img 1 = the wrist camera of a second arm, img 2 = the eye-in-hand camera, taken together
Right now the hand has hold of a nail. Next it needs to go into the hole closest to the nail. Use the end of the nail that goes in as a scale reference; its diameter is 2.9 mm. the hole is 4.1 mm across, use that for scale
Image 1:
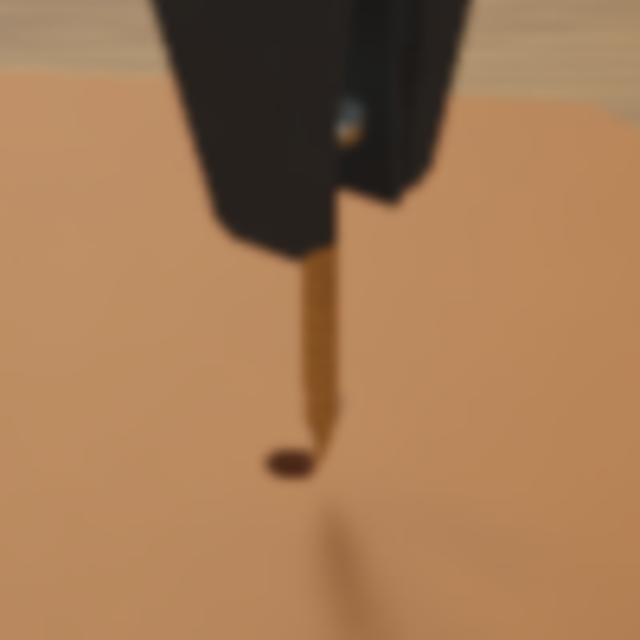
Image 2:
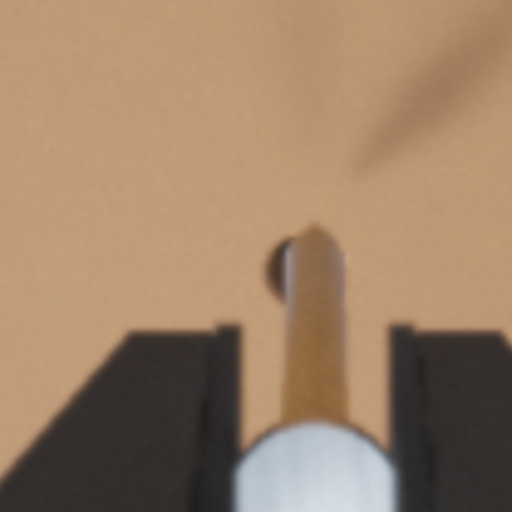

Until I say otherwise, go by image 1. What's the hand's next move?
Move the nail 2 mm left and 2 mm away from the camera. Then push it straight in.
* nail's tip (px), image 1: (322, 459)
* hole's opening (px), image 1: (292, 463)
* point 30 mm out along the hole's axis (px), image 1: (283, 111)
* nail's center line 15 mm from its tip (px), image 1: (320, 289)
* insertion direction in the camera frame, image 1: [0.06, 0.80, 0.60]
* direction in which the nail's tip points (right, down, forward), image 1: [0.06, 0.80, 0.60]
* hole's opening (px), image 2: (307, 271)
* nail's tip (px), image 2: (315, 225)
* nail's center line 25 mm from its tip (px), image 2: (315, 454)
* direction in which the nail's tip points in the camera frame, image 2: [0.00, -0.28, 0.96]
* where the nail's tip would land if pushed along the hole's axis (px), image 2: (315, 211)
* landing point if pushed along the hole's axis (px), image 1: (322, 480)
